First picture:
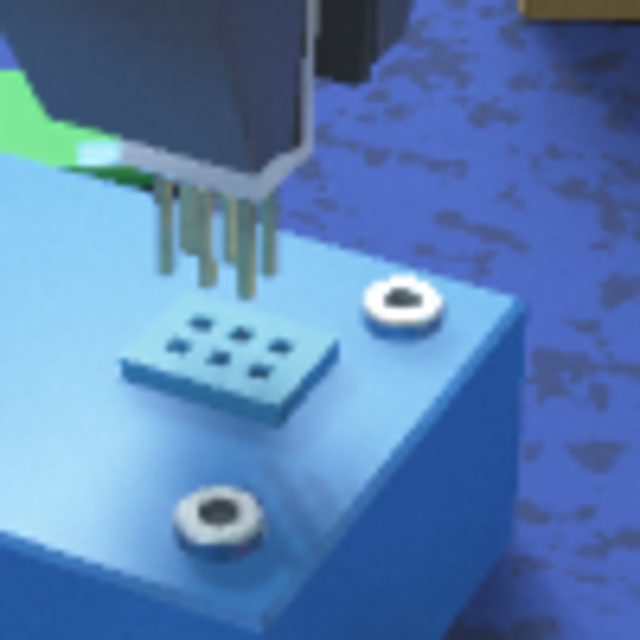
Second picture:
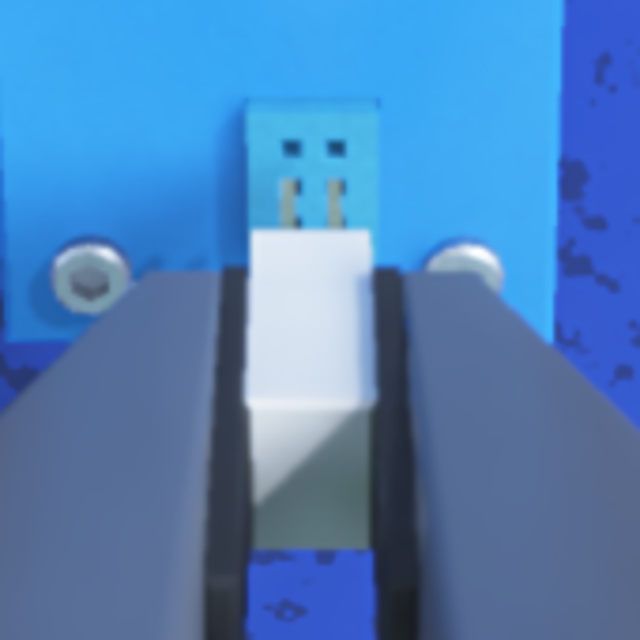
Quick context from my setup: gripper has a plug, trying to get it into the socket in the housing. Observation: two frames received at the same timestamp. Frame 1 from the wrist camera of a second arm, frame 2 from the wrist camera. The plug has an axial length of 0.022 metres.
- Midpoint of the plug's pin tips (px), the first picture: (218, 274)
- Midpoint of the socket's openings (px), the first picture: (230, 346)
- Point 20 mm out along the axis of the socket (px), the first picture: (224, 31)
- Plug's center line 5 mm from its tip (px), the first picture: (217, 196)
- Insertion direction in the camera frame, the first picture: [-0.01, 0.80, 0.61]
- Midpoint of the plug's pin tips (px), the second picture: (311, 223)
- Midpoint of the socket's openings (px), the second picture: (312, 188)
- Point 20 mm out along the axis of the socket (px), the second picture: (306, 405)
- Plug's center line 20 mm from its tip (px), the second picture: (311, 454)
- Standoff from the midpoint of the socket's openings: 5 mm
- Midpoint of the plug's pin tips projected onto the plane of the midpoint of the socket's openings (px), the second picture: (312, 178)
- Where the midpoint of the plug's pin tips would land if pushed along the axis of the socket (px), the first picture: (219, 343)

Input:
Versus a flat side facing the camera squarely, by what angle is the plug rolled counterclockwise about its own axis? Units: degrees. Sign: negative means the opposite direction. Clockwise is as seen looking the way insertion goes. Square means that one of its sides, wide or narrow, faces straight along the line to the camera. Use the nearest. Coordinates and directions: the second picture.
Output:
0.0

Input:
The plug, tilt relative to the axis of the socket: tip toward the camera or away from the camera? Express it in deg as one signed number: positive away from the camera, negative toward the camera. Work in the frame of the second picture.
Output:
+0.2

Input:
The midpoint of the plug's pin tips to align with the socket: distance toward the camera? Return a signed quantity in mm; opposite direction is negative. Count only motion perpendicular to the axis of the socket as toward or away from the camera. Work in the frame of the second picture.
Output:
-1
